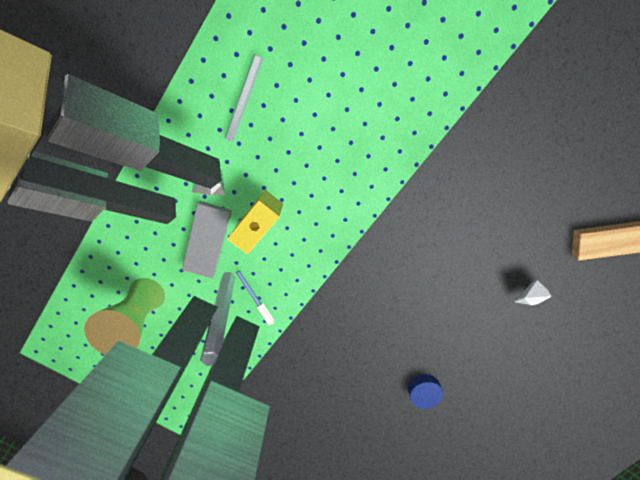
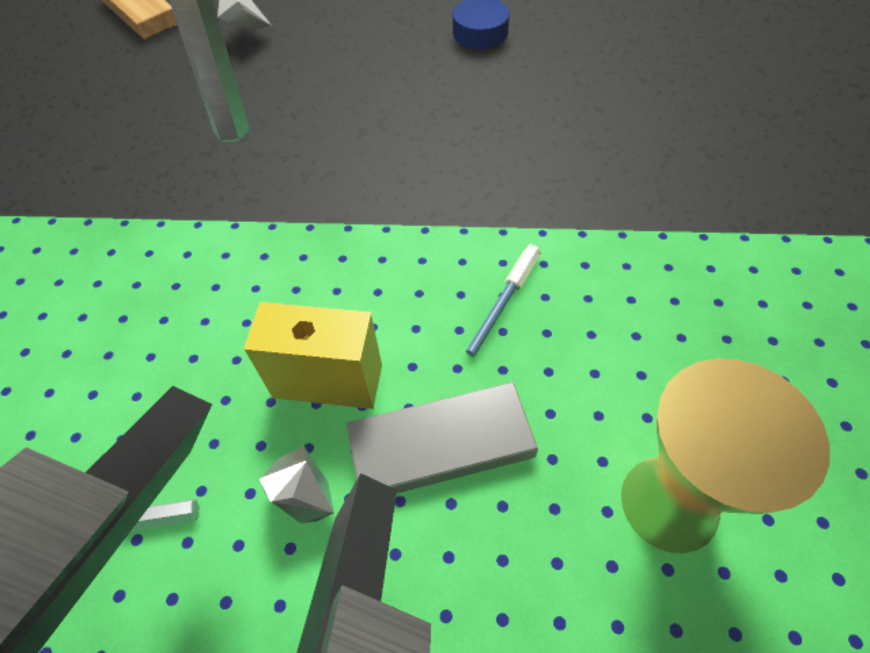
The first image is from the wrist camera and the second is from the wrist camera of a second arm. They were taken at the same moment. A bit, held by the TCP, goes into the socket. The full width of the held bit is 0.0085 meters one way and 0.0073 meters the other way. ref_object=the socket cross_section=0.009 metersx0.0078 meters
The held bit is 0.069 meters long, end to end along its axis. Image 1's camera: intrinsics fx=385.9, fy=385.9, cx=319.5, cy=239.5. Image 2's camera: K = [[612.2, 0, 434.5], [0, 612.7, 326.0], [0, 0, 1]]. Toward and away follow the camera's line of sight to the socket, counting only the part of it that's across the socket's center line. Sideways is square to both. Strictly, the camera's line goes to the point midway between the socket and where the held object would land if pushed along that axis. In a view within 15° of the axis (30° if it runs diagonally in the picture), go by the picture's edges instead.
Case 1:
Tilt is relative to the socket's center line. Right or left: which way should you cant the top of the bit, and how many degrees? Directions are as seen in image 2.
Left, 4 degrees
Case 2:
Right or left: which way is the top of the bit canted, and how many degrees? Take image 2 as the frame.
Right, 4 degrees
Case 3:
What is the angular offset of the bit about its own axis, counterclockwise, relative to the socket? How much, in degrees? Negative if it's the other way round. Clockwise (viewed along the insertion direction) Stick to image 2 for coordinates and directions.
12
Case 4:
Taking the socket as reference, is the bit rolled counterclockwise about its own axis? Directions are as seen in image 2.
yes
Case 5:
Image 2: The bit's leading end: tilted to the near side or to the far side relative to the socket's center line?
near side
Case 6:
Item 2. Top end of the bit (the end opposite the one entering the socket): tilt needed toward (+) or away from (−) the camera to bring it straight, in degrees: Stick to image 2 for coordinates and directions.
6°
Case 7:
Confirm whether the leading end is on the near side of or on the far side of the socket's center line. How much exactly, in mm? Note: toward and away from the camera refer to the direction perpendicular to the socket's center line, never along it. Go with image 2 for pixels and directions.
1.0 mm to the near side
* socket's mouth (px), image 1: (254, 226)
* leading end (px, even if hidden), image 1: (228, 277)
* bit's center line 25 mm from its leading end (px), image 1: (223, 301)
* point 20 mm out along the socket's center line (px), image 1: (250, 235)
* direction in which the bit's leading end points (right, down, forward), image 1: [-0.10, -0.42, 0.90]
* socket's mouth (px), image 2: (303, 330)
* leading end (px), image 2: (232, 133)
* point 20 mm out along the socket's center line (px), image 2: (290, 298)
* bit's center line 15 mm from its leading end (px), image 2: (213, 72)
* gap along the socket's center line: 87.8 mm
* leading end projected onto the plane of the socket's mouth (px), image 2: (308, 330)
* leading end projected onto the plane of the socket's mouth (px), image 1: (252, 228)
